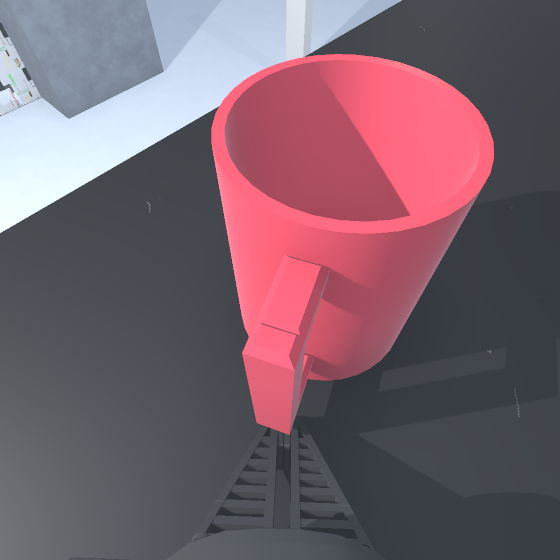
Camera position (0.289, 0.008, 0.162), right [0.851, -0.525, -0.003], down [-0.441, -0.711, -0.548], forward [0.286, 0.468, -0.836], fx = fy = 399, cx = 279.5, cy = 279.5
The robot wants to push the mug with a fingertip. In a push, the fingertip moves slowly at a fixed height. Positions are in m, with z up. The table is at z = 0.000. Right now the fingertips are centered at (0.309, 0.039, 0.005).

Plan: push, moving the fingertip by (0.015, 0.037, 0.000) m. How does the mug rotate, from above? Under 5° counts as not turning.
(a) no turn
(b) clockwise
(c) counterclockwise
b

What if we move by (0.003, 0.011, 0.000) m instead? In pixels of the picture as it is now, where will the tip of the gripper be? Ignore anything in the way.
(277, 398)

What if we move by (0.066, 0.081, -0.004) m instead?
(308, 226)
